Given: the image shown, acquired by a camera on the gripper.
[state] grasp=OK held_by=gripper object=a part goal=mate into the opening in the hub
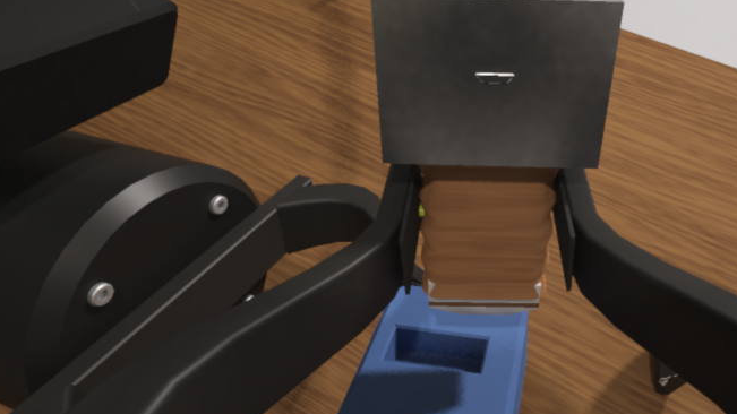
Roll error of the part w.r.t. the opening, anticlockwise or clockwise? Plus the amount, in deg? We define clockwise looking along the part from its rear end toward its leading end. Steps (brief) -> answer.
Across its leading end, its midline runs from [460, 307] to [505, 307]
Matched to the opening, that would run from [461, 304] to [505, 311]
So it's rolled about 11° anticlockwise
Answer: Anticlockwise, 11°
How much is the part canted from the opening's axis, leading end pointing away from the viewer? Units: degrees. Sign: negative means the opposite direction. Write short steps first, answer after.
If it were straight, the part would be seen about 43° from end-on
It's seen about 42° from end-on
Its rear end leans 43 - 42 = 1° toward the viewer, so its leading end points away from the viewer
Answer: 1
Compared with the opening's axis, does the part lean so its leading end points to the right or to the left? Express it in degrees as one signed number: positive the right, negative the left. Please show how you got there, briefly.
Leading end at [483, 307]
50 mm back along its center line: [493, 75]
If it were straight, that would be at [476, 73]
The difference has a component of 16.4 px to the right
At about 6.56 px/mm, that's 16.4 / 6.56 = 2.5 mm
Its rear end leans asin(2.5 / 50) = 3° that way, so its leading end points to the left
Answer: -3
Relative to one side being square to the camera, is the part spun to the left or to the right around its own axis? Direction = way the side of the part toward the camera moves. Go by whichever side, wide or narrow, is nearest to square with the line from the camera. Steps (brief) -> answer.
Across its leading end, its midline runs from [460, 307] to [505, 307]
Square to the camera, that would run from [460, 306] to [505, 308]
So it's rolled about 2° to the right
Answer: Right
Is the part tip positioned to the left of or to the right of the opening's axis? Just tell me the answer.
Right
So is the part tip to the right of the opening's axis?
Yes
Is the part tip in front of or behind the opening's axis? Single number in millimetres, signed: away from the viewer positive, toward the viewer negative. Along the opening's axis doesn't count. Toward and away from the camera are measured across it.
-3.7
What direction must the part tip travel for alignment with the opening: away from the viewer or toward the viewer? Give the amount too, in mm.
Away, 3.7 mm
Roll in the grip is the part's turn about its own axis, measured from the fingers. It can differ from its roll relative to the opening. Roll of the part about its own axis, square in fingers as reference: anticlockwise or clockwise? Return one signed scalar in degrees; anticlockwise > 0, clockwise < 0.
0
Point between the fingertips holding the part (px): [486, 175]
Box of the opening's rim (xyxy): [382, 326, 487, 372]
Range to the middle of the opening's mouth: 12.9 cm
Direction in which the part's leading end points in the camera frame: [-0.04, 0.86, 0.50]
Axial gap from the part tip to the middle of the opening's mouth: 14.8 mm
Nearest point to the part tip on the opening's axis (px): [431, 297]
